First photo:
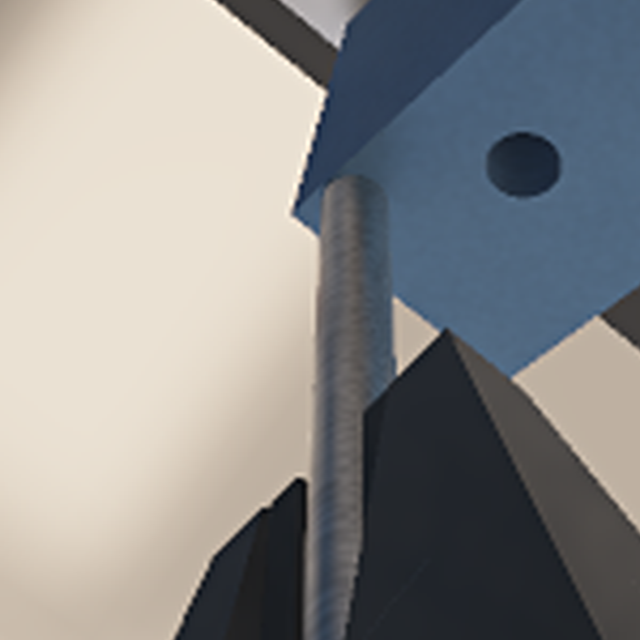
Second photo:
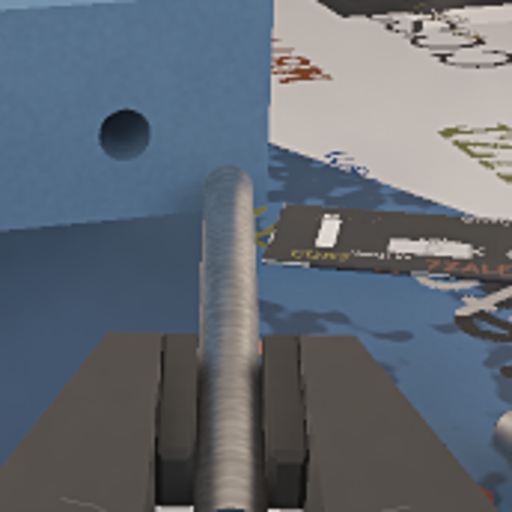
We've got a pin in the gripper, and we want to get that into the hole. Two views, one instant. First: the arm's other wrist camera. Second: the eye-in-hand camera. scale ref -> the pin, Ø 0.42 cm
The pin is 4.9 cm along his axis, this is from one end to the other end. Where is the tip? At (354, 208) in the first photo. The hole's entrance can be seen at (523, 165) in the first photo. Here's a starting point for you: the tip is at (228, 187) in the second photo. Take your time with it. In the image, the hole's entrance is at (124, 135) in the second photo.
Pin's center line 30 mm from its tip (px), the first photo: (354, 455)
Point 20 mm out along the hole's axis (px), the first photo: (490, 386)
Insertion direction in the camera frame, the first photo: [0.20, -0.71, 0.67]
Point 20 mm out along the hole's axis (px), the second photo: (179, 222)
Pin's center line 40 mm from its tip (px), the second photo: (230, 446)
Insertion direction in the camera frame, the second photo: [-0.19, -0.51, 0.84]
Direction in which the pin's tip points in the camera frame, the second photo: [0.07, -0.55, 0.83]
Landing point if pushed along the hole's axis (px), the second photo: (226, 185)
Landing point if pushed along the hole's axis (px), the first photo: (356, 201)
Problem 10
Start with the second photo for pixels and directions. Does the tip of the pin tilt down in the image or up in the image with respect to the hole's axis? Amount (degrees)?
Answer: Up, 2 degrees
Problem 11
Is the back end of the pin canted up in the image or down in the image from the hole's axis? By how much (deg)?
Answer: Down, 2 degrees
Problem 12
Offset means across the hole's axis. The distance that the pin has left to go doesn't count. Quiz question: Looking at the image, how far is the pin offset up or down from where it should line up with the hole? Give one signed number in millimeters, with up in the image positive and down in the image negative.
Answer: -5 mm
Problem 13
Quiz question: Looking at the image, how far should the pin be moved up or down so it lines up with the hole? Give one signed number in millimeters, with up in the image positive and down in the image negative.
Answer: +5 mm
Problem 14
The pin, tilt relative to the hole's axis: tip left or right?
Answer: Right
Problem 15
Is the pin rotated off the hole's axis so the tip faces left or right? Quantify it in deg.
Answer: Right, 15 degrees
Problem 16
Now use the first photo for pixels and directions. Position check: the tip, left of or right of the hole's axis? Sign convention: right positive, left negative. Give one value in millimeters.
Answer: -9
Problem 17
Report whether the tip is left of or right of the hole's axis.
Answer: Left
